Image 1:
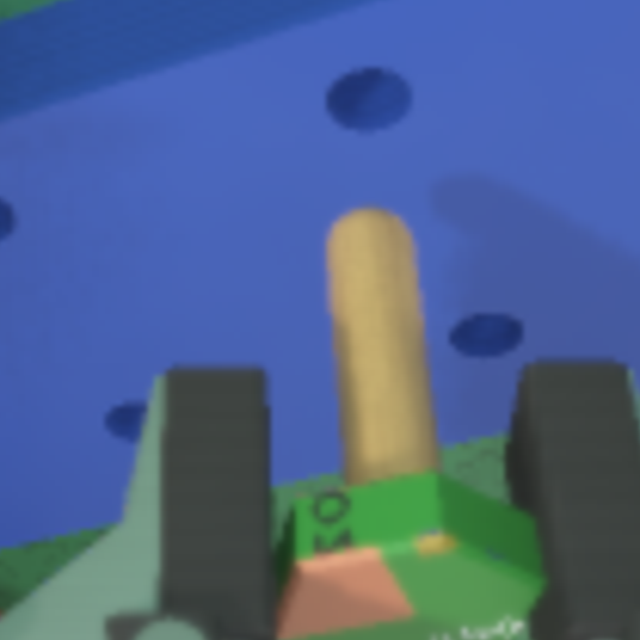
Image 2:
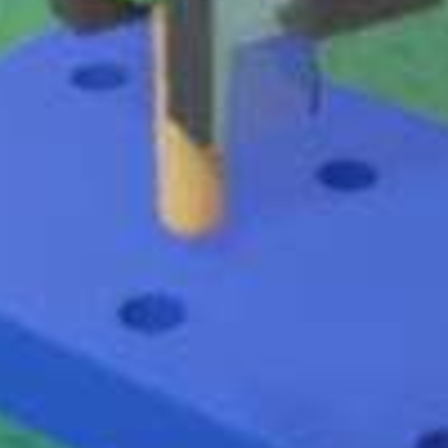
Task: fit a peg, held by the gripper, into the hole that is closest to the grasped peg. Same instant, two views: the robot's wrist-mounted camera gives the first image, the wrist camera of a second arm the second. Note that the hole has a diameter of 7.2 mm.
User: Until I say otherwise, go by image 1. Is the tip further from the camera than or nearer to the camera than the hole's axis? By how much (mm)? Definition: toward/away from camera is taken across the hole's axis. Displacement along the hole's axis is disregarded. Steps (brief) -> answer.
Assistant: Image 1: tip at (367, 218), hole at (369, 100)
Image 2: tip at (193, 231), hole at (152, 313)
Let g be the gap along the axis, d the offset away from image 1's camera, and s the offset to the right in image 1
s ≈ -1.1 mm
In image 1 it looks 9.4 mm out along the axis: 0.7 g + 0.71 d = 9.4
In image 2 it looks 4.4 mm across the axis (right is positive): 0.83 d - 0.56 s = 4.4
Solving: g = 8.8 mm, d = 4.6 mm
Final answer: 4.6 mm further
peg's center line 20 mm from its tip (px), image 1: (387, 427)
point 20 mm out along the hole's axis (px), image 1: (389, 290)
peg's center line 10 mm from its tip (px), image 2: (192, 146)
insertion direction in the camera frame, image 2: [0.02, 0.81, 0.59]
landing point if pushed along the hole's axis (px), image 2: (194, 303)
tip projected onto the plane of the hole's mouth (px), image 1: (359, 140)
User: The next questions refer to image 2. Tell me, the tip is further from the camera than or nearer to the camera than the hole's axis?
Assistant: further
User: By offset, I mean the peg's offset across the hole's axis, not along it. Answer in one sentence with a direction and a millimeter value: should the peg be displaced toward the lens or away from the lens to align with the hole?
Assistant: It should be displaced 1.7 mm toward the lens.
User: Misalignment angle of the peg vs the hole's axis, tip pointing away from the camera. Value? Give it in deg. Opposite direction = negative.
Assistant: 0
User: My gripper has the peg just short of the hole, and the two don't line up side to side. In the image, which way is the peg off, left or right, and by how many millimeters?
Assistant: Right, 4.4 mm
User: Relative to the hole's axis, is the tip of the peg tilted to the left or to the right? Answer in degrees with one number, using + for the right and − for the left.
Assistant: 0
